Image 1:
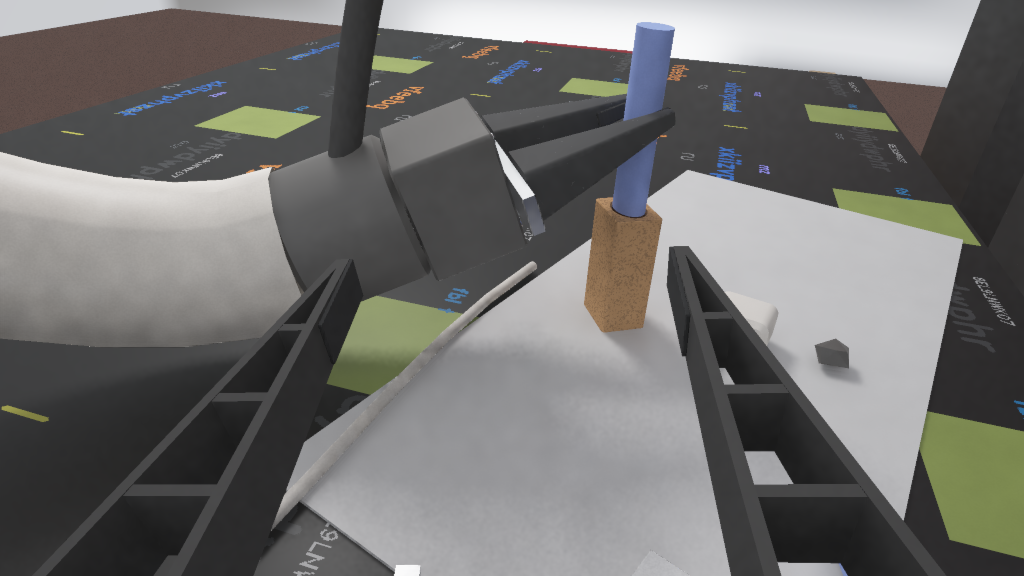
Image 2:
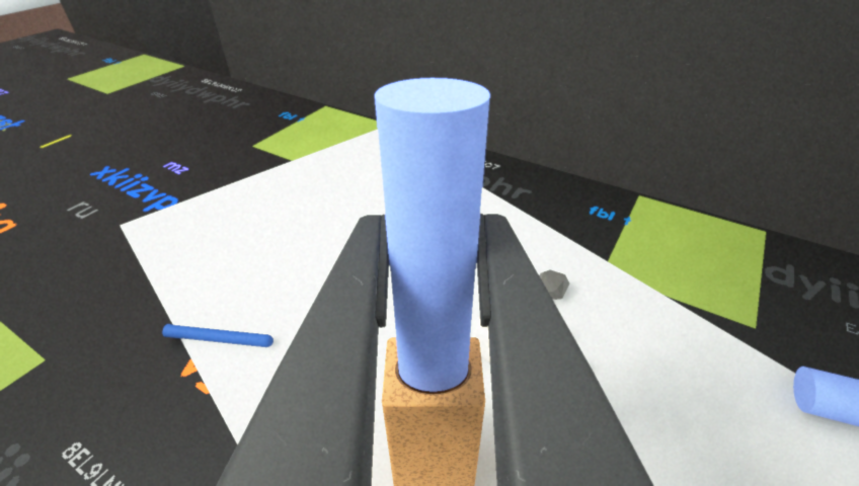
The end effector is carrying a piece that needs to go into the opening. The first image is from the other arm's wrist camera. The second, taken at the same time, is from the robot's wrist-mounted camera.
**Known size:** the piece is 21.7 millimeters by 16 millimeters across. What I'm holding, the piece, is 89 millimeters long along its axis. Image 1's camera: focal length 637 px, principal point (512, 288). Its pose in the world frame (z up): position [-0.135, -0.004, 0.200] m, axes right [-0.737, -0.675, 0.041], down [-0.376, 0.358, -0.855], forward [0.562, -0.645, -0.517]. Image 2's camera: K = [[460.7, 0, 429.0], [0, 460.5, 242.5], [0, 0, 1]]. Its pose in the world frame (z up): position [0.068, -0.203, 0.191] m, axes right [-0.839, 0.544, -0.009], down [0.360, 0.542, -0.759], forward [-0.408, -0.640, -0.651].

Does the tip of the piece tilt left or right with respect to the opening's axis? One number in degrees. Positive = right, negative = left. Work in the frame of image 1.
0
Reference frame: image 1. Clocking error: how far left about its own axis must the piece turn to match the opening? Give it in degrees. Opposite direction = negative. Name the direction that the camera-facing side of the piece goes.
0
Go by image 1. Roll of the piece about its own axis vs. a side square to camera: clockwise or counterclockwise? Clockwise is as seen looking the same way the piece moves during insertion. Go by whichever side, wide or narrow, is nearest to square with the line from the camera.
counterclockwise
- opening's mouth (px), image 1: (628, 208)
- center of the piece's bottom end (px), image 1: (628, 208)
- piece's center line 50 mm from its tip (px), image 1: (642, 112)
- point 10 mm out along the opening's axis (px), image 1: (631, 190)
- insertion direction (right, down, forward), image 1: [-0.04, 0.85, 0.52]
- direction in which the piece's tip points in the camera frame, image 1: [-0.04, 0.85, 0.52]
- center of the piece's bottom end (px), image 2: (433, 368)
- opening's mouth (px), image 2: (433, 368)
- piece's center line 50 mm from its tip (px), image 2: (432, 248)
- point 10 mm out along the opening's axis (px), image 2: (433, 349)
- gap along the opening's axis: 0.2 mm
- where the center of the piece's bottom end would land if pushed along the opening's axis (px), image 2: (433, 368)
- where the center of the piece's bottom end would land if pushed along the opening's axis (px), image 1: (628, 208)
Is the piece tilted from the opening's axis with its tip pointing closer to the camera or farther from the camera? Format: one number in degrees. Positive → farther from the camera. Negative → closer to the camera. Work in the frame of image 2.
0
